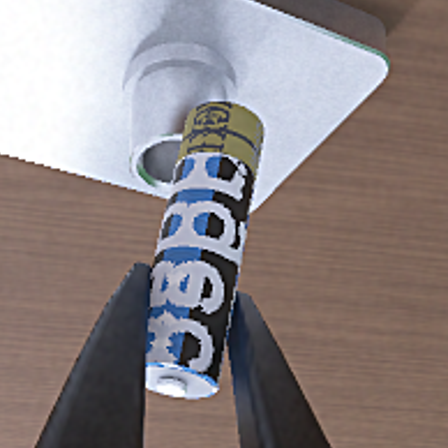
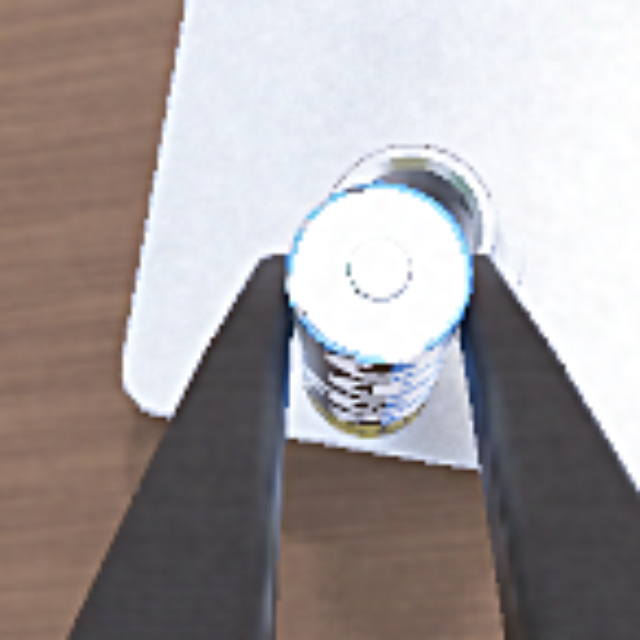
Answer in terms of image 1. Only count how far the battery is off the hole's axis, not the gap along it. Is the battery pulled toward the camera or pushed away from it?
pulled
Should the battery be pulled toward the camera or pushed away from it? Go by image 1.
pushed
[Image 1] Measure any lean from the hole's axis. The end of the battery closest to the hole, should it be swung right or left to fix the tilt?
It should be swung left.
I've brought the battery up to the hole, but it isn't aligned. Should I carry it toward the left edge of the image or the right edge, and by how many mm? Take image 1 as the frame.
The left edge, 8.9 mm
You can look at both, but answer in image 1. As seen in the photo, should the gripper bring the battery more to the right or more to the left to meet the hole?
It should bring it more to the left.
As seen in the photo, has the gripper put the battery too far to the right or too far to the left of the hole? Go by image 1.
It has put it too far to the right.
